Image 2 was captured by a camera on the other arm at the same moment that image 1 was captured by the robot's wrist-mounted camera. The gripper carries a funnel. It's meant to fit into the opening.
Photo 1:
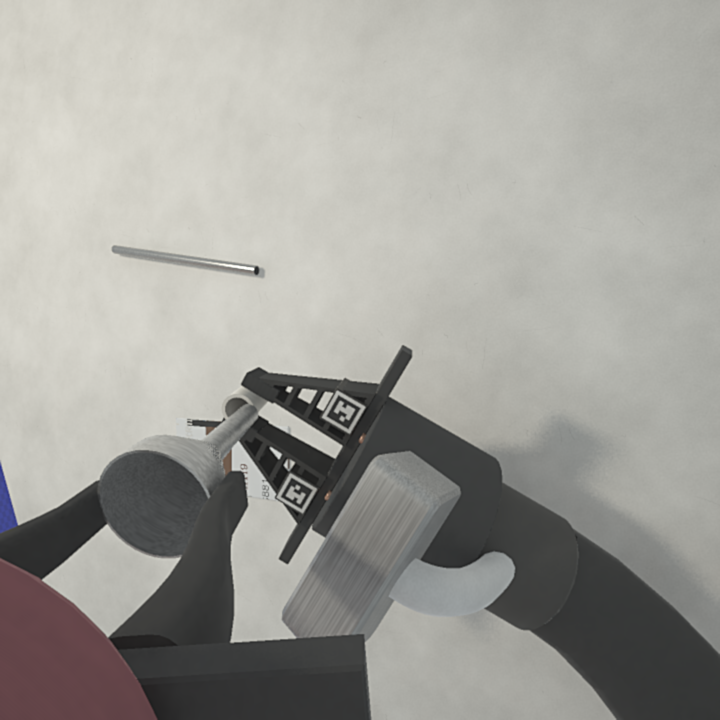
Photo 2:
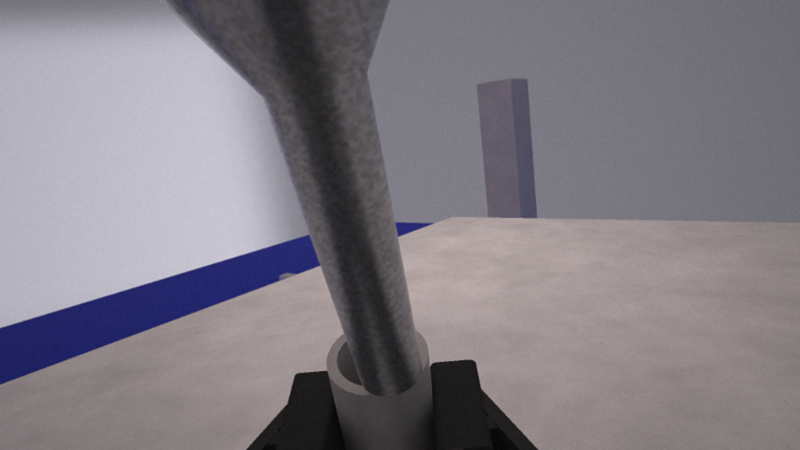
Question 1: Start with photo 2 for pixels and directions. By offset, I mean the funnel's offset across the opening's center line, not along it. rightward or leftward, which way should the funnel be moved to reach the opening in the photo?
leftward
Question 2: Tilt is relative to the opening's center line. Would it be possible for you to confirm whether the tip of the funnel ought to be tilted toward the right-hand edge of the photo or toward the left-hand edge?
It ought to be tilted toward the left-hand edge.
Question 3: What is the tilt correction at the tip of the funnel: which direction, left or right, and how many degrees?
Left, 4.8°
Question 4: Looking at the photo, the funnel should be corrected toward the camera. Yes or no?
No
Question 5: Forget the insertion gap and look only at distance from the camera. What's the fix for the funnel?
Move it away from the camera.
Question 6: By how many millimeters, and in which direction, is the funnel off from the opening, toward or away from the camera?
5.9 mm toward the camera
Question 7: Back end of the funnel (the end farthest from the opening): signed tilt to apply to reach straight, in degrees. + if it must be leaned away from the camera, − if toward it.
-2.3°
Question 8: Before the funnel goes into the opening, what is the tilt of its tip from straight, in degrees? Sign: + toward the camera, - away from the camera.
+2.3°
